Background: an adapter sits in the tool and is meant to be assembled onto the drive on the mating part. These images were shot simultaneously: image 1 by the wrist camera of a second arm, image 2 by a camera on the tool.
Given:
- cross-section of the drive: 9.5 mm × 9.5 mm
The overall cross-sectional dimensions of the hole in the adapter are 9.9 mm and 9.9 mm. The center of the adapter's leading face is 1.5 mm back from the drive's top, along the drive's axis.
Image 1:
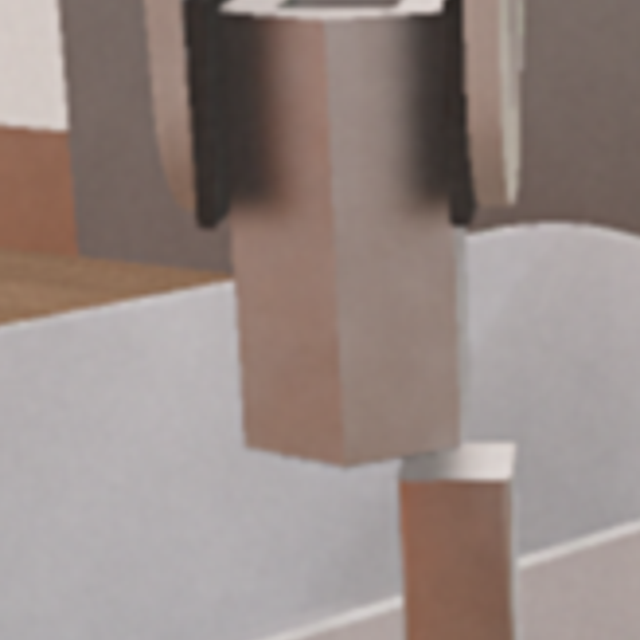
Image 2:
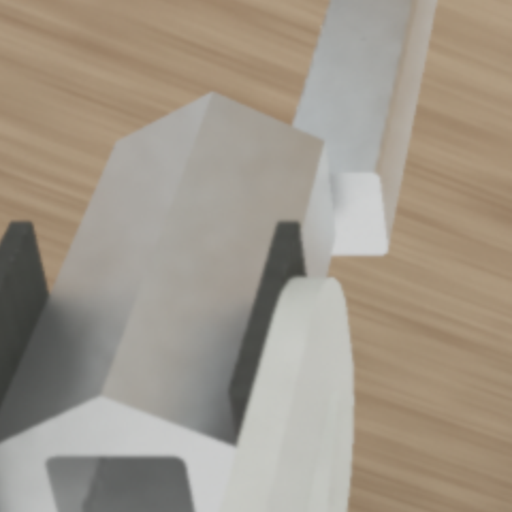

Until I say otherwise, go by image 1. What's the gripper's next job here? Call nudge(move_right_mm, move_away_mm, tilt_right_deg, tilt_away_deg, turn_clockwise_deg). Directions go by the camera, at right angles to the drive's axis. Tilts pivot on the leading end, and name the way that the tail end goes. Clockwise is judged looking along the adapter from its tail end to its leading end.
nudge(8.1, -5.3, 0, 0, -1)
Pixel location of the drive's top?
[456, 461]
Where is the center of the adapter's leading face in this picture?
[360, 430]
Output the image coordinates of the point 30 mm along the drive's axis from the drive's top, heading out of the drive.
[443, 112]
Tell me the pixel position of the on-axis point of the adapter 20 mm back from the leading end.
[351, 204]
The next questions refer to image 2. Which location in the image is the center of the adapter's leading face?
[228, 187]
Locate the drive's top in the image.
[332, 215]
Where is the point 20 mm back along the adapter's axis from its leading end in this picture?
[178, 340]
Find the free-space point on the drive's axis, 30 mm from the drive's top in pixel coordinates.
[271, 458]
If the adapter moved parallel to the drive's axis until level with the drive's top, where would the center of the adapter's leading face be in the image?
[232, 177]
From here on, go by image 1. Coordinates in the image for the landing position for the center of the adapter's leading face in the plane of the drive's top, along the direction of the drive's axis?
[361, 447]
